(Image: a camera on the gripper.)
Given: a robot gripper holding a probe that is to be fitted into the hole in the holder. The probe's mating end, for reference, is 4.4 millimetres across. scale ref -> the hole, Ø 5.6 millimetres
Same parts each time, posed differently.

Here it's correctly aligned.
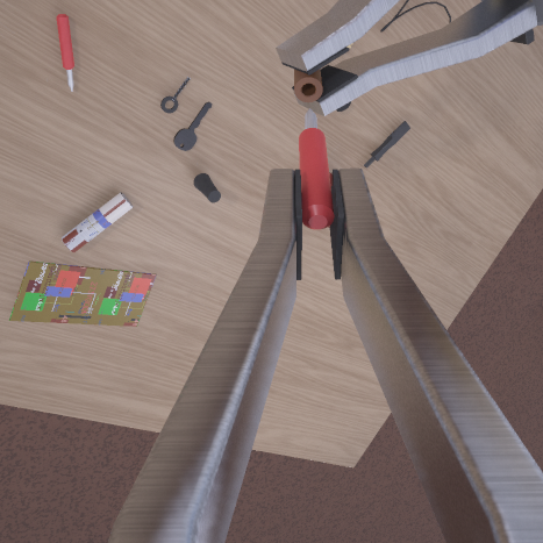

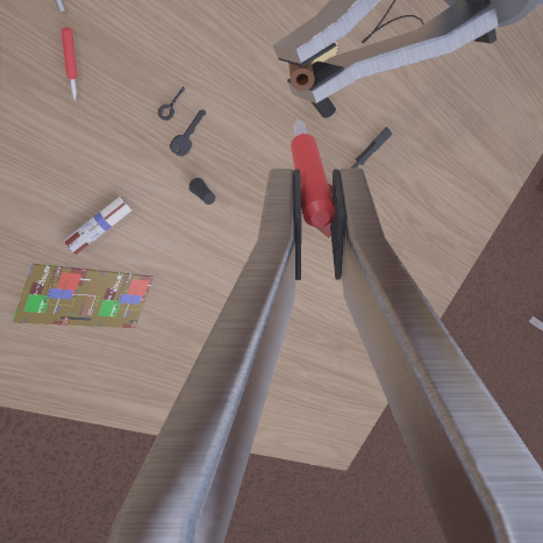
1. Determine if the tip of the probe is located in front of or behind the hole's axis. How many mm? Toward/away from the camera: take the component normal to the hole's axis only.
5.5 mm in front

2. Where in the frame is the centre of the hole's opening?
[302, 79]

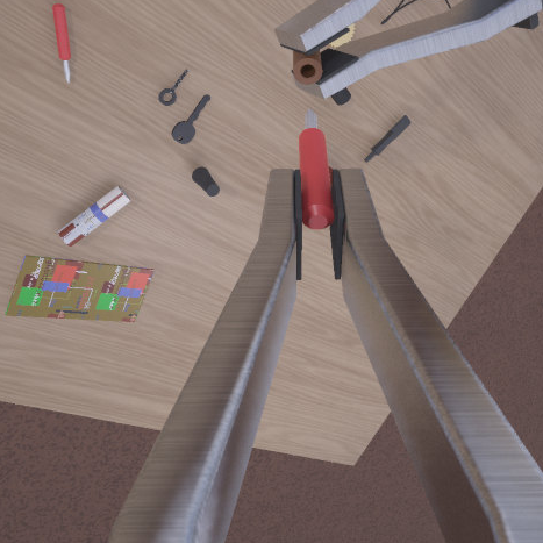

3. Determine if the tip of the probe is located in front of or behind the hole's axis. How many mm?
8.8 mm behind

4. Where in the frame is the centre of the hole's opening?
[307, 71]

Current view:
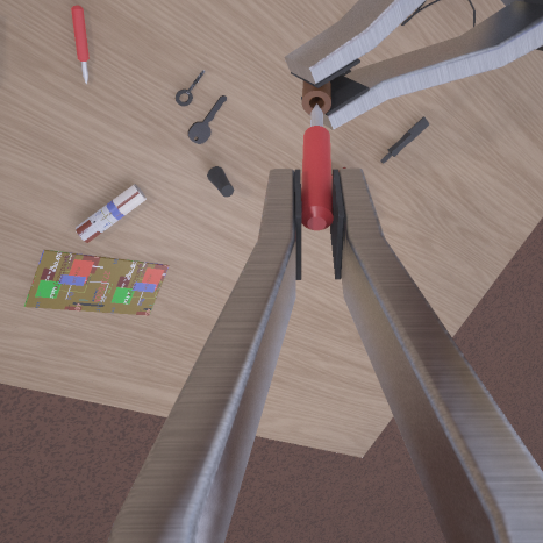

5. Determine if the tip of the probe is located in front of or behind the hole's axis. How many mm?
2.6 mm in front

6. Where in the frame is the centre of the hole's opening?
[316, 103]

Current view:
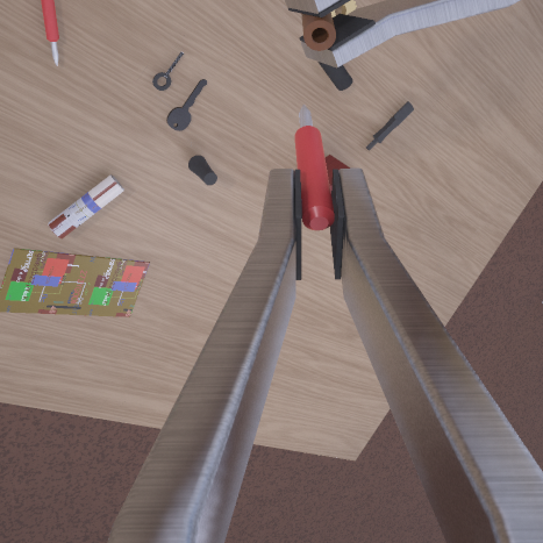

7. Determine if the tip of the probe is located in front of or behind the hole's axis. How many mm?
25.7 mm behind

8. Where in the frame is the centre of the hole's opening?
[319, 35]

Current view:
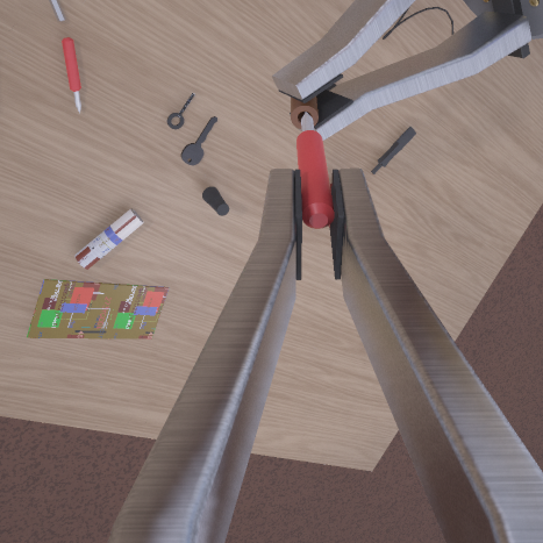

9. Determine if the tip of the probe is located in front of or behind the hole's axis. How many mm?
10.0 mm in front

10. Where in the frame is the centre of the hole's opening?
[304, 117]

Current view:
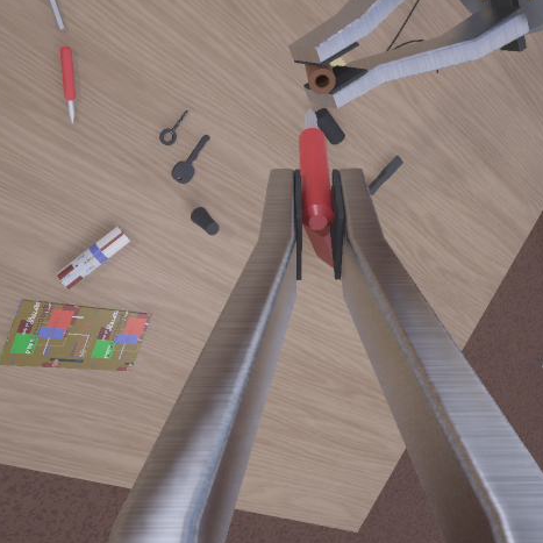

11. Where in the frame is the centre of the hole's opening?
[322, 81]

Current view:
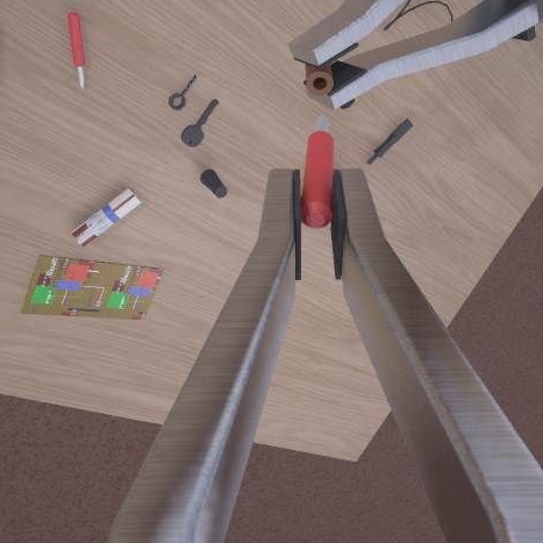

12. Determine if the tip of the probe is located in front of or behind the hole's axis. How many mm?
0.3 mm behind

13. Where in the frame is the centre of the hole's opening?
[319, 83]
